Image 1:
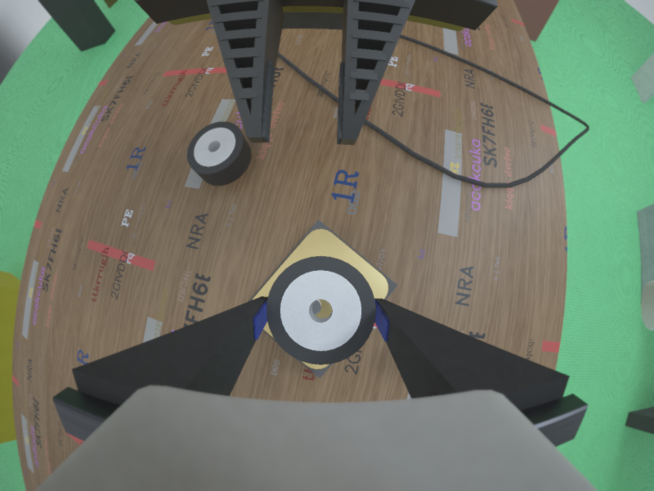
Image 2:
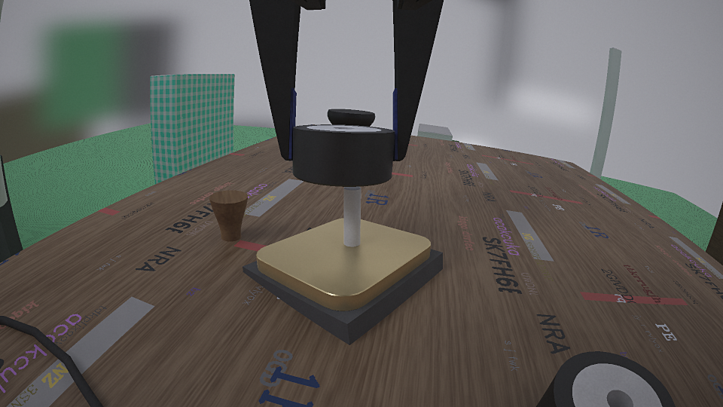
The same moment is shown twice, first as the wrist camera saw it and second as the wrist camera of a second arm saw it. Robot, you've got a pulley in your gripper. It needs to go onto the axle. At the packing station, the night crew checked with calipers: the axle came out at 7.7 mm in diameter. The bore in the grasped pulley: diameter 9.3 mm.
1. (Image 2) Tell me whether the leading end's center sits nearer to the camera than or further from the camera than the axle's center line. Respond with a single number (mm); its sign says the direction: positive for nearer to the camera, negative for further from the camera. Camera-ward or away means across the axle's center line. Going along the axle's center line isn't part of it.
0
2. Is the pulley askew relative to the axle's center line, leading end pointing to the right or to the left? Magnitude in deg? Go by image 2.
2° left
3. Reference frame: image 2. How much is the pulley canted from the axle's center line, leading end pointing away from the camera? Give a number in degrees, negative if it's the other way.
0
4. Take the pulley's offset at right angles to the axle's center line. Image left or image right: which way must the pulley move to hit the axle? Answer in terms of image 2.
Image right
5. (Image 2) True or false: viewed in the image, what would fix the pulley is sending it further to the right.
True
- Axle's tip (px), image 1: (313,307)
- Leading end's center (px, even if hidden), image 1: (322,308)
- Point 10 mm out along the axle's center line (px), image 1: (312,308)
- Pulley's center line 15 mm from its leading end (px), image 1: (321,310)
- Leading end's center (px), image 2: (342,175)
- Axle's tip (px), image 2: (352,186)
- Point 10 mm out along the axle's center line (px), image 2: (352,164)
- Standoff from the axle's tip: 5 mm
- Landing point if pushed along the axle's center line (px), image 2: (342,186)
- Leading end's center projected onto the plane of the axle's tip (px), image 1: (322,307)
